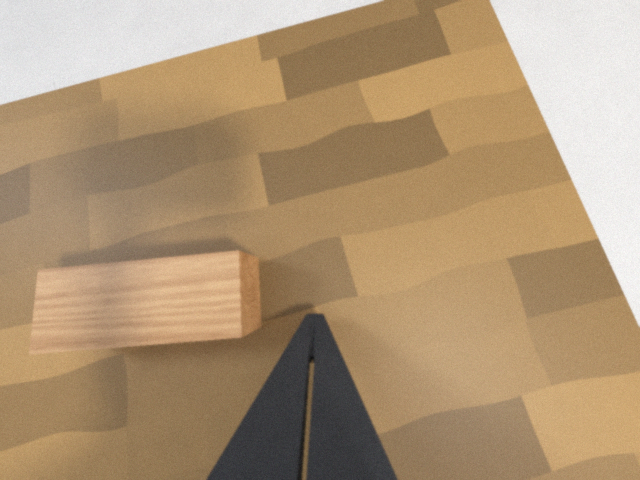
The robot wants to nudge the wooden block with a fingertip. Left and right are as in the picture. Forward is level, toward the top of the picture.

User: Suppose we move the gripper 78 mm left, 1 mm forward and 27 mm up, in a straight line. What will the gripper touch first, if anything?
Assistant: The wooden block
